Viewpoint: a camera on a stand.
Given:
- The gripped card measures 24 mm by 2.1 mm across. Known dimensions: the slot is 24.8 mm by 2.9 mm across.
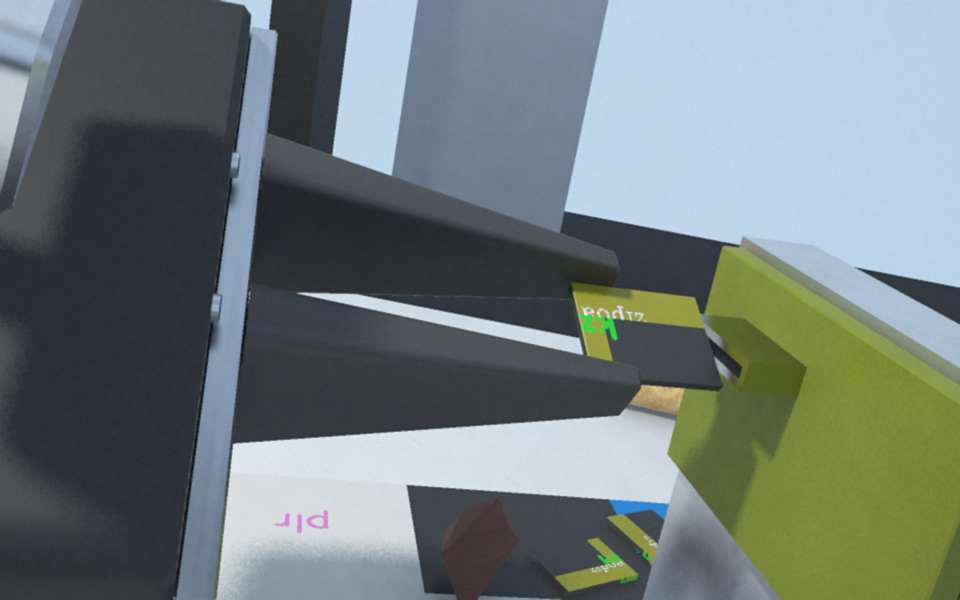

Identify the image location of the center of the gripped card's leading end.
[706, 343]
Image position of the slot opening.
[715, 350]
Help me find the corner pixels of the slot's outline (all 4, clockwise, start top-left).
[694, 324], [742, 366], [739, 379], [691, 335]
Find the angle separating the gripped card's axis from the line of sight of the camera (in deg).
56°
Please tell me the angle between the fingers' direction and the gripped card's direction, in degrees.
6°
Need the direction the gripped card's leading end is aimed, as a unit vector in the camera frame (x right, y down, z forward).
[0.93, 0.10, 0.35]
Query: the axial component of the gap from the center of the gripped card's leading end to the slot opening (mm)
2 mm
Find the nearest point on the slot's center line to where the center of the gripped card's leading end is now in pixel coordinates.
[707, 349]
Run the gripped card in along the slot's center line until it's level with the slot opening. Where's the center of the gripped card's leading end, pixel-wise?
[715, 344]
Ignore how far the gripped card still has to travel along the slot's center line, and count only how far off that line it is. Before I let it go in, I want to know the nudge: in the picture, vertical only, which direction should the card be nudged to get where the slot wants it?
Down
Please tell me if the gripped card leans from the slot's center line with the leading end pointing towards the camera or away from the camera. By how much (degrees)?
away, 6°
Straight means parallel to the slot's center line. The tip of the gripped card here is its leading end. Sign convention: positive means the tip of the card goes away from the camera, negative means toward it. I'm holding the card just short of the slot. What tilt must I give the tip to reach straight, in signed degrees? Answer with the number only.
-6
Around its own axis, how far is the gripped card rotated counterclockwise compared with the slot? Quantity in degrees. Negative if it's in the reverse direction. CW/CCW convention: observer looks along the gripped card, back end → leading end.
-33
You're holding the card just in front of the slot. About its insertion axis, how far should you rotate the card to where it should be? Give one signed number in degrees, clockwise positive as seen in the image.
-33°
